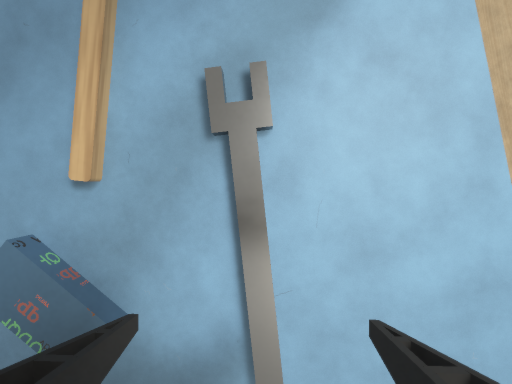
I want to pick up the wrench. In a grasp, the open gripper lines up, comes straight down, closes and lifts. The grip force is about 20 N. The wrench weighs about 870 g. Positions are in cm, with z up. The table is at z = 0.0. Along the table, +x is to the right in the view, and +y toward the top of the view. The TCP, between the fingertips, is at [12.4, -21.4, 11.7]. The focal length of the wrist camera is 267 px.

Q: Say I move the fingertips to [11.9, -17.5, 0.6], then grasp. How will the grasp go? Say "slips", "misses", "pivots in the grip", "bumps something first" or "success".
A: success

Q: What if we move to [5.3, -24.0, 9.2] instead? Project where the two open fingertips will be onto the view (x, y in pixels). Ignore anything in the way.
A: [39, 342] and [226, 347]

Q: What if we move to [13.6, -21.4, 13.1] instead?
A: [149, 339] and [411, 346]

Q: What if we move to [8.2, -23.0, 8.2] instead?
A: [98, 316] and [275, 321]

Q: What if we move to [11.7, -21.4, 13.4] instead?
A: [102, 342] and [368, 350]

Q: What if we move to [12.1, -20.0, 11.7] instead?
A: [132, 293] and [363, 298]

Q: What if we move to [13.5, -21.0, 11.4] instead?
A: [162, 311] and [388, 316]

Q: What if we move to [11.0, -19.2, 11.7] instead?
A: [108, 276] and [338, 281]
